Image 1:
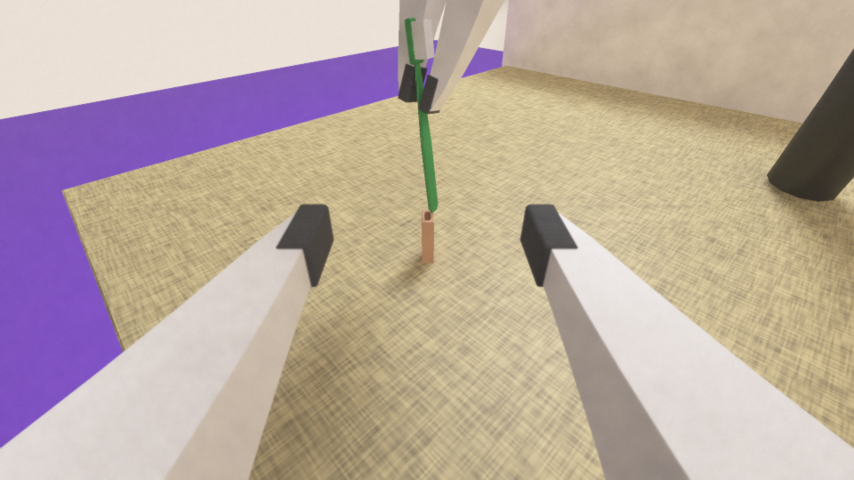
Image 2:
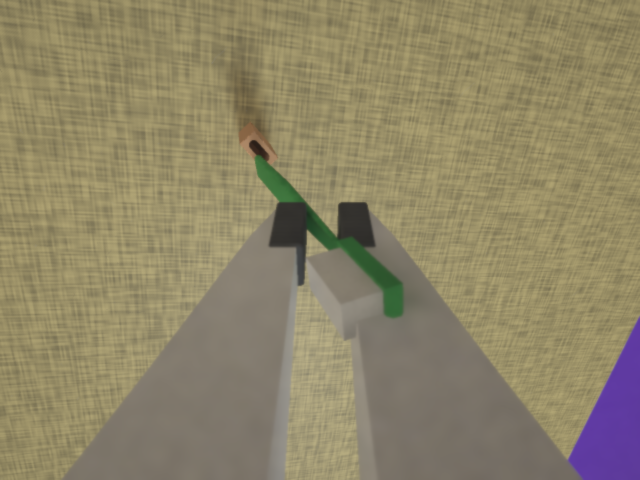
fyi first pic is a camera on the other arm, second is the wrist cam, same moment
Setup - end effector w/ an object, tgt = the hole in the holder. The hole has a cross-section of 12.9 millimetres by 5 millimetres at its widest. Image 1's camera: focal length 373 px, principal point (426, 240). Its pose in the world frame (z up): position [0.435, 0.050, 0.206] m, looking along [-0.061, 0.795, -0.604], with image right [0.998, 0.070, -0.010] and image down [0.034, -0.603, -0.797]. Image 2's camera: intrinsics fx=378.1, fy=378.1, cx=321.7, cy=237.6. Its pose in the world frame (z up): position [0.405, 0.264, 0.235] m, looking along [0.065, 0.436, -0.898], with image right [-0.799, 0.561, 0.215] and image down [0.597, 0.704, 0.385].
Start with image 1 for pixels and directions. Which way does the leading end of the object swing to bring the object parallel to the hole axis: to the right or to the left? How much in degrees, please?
6° left

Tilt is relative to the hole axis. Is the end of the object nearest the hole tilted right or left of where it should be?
right

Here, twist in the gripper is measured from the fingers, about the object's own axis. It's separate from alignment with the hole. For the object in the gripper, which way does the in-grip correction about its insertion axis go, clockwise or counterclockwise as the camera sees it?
clockwise

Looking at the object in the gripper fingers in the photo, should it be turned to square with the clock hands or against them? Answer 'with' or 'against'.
with

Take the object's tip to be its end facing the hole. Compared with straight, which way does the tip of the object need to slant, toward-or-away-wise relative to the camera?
Away from the camera

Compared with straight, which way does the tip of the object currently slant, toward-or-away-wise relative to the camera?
Toward the camera

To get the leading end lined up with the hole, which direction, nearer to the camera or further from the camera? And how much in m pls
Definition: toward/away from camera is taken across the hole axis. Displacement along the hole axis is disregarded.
0.0042 m nearer

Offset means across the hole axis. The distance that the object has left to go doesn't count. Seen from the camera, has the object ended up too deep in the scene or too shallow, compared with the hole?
Too deep

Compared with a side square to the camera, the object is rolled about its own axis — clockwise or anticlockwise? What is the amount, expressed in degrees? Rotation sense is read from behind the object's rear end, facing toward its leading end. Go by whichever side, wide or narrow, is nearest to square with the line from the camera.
Hard to tell from this view: probably between 48° clockwise and 18° clockwise. I'd look again from closer, or from another side.

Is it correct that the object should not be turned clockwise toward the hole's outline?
Yes

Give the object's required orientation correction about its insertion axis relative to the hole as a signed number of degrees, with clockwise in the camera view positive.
-32°
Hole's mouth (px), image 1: (427, 216)
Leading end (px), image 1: (433, 210)
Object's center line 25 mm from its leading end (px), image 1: (430, 181)
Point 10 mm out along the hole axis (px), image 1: (427, 205)
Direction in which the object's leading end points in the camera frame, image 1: [0.11, 0.85, 0.52]
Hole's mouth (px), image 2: (259, 151)
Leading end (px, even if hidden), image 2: (257, 164)
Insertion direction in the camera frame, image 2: [-0.21, -0.38, 0.90]
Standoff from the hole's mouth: 0.0020 m
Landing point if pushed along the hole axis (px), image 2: (257, 164)
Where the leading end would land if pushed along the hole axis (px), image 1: (433, 213)
